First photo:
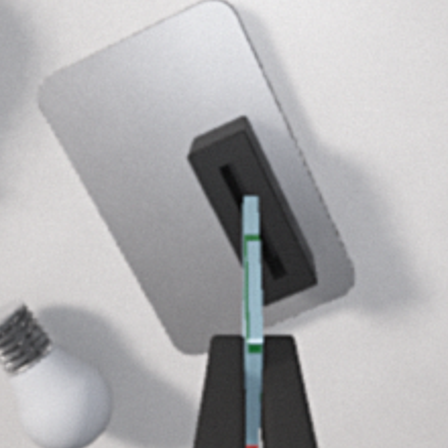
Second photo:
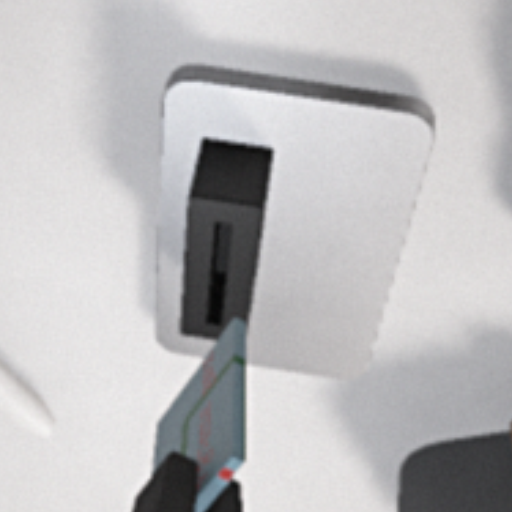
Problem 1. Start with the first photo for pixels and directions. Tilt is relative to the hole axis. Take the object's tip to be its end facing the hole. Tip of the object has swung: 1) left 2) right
1

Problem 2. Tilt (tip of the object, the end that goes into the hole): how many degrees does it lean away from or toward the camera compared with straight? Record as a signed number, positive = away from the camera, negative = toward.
-16.8°

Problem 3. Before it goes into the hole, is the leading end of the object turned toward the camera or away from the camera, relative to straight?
toward

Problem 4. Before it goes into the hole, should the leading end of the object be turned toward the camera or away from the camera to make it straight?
away

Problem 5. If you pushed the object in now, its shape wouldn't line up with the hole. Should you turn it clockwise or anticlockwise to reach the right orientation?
Turn it anticlockwise.

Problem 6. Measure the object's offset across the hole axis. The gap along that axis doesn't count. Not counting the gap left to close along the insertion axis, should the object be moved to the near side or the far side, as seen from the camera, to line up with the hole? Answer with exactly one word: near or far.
far
